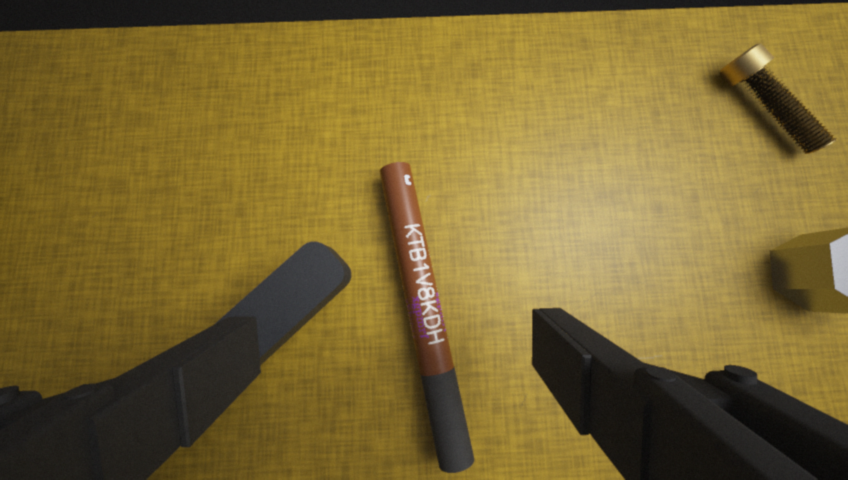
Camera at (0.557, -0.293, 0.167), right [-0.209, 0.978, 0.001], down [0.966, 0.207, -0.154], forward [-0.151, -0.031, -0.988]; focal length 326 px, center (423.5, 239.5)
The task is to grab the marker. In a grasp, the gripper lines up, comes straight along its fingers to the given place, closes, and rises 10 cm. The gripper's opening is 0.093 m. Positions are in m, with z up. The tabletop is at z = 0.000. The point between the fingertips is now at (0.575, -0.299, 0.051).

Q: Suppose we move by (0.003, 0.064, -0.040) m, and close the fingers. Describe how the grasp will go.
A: A finger hits the marker on the way in.

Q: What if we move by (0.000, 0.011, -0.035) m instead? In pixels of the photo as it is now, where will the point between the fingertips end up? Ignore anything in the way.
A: (426, 334)

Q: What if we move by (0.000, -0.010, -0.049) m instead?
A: (384, 320)
